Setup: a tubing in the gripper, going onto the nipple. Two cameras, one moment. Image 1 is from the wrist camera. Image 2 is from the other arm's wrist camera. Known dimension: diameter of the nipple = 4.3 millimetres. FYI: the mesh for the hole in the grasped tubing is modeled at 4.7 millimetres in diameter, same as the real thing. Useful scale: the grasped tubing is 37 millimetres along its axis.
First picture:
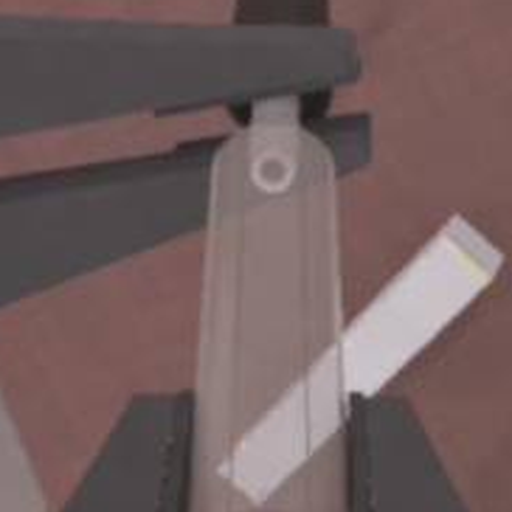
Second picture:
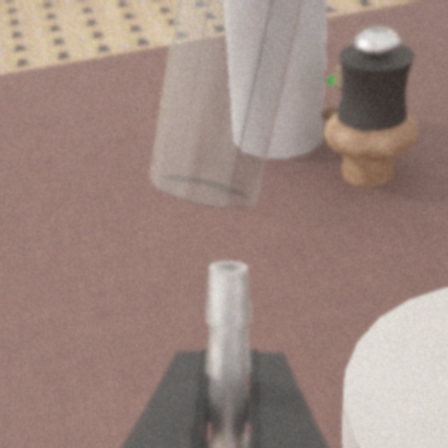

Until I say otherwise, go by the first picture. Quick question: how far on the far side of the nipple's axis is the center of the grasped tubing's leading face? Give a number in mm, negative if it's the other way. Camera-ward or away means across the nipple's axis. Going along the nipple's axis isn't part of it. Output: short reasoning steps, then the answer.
The first picture: leading end at (273,174), nipple at (272,172)
The second picture: leading end at (202,191), nipple at (228,267)
Let g be the gap along the axis, d the offset away from the first picture's camera, and s the offset to the right in the first picture
s ≈ 0.1 mm
In the first picture it looks 0.2 mm out along the axis: 0.36 g + 0.93 d = 0.2
In the second picture it looks 6.3 mm out along the axis: 0.95 g - 0.09 d + 0.3 s = 6.3
Solving: g = 6.4 mm, d = -2.3 mm
=> -2.3
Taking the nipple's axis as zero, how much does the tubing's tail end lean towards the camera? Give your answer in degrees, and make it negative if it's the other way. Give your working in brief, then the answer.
Leading end at (273,174)
30 mm back along its center line: (269,468)
If it were straight, that would be at (261,378)
The difference has a component of 95.8 px away from the camera
At about 14.98 px/mm, that's 95.8 / 14.98 = 6.4 mm
Its tail end leans asin(6.4 / 30) = 12° that way, so its leading end points towards the camera
=> -12
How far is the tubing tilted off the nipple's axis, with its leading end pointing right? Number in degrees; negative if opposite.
-1
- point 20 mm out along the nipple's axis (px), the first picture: (265,283)
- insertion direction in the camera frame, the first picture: [0.01, -0.57, 0.82]
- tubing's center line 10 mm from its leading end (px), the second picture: (227,66)
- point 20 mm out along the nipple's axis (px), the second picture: (228,11)
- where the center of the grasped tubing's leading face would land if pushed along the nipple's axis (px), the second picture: (204,264)
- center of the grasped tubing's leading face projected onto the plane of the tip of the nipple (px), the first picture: (275,144)
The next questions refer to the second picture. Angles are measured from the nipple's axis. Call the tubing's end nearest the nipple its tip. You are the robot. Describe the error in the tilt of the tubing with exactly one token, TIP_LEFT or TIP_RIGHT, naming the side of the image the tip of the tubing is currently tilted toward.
TIP_LEFT
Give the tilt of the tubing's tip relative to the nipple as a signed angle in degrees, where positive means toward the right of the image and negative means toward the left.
-12°
